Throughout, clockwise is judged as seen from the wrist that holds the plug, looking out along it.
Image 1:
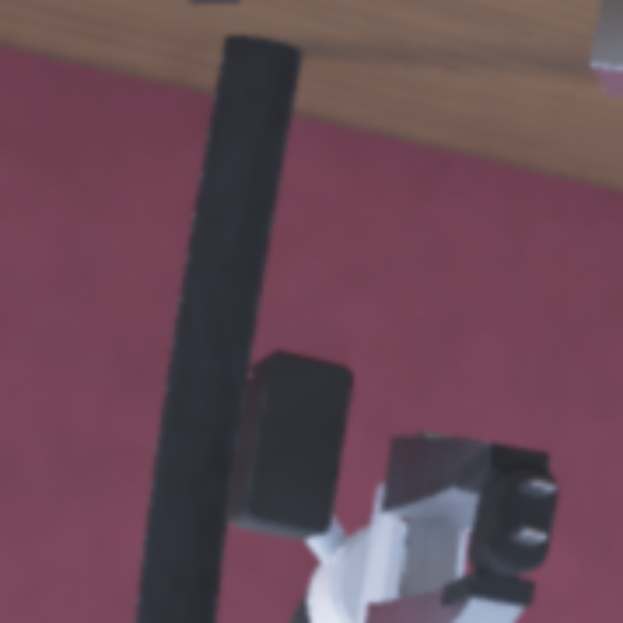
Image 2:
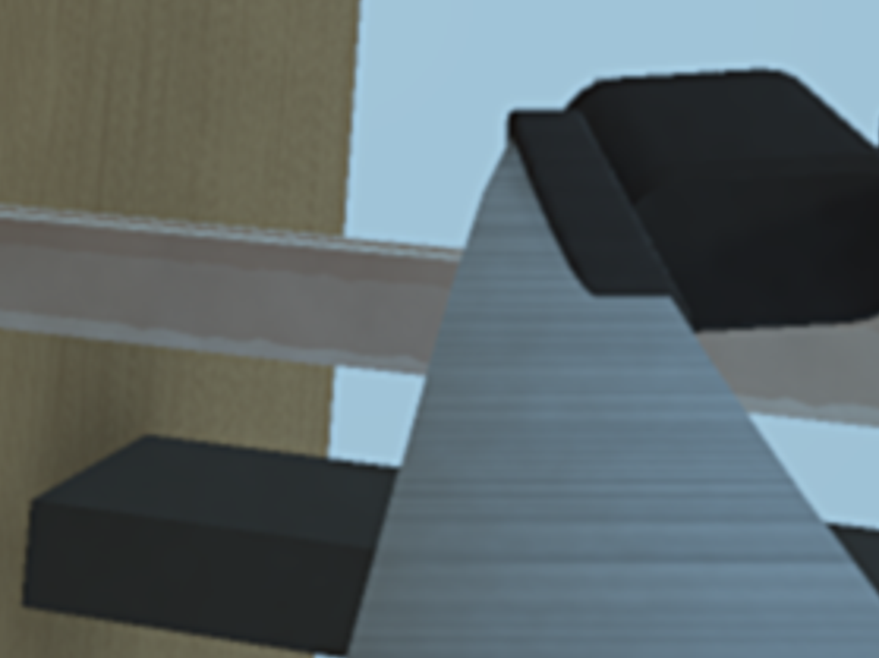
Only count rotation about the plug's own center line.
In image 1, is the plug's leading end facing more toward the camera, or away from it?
toward
